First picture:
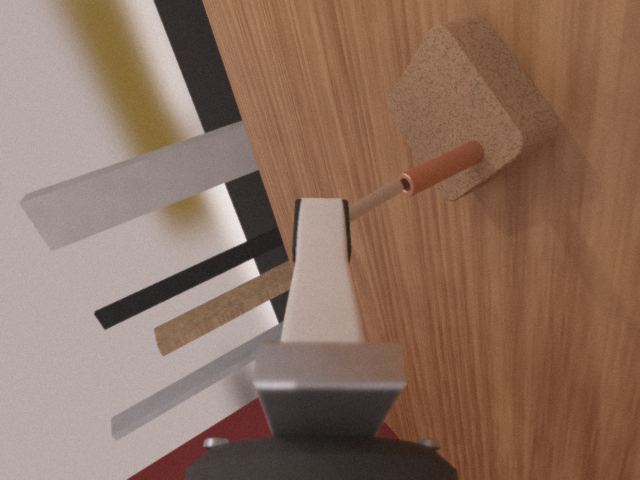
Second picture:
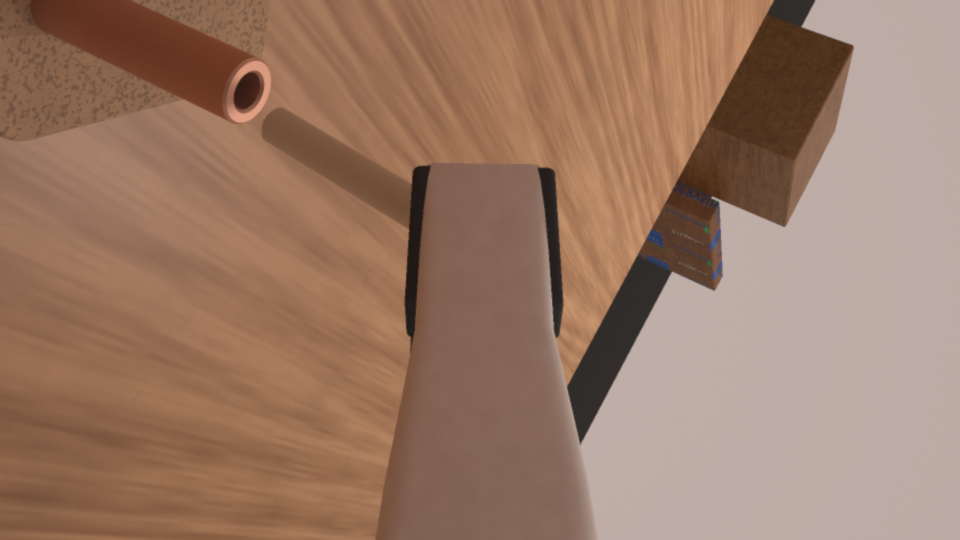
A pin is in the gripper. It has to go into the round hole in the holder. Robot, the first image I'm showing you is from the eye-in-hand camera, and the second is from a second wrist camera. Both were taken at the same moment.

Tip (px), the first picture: (399, 185)
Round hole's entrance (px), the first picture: (405, 185)
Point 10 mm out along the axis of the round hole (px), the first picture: (386, 194)
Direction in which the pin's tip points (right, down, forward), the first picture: [0.79, -0.47, 0.40]
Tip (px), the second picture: (272, 123)
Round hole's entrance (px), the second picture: (249, 92)
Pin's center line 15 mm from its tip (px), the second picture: (345, 167)
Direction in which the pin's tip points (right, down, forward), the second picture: [-0.79, -0.49, 0.37]
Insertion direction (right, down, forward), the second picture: [-0.84, -0.42, 0.34]
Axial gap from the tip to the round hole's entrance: 4.8 mm
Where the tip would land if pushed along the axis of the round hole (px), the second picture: (248, 111)
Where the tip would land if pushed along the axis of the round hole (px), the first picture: (408, 181)
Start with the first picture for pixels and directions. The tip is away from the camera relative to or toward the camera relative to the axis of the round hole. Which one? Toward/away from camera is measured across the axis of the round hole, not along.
Toward
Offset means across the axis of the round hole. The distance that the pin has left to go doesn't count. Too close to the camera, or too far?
Too close.
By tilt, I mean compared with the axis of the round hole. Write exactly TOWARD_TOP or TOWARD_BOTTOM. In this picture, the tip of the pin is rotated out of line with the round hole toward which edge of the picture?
TOWARD_TOP
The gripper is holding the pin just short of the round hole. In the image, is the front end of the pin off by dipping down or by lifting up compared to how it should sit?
up
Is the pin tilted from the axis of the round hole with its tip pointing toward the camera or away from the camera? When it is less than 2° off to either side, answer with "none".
Away
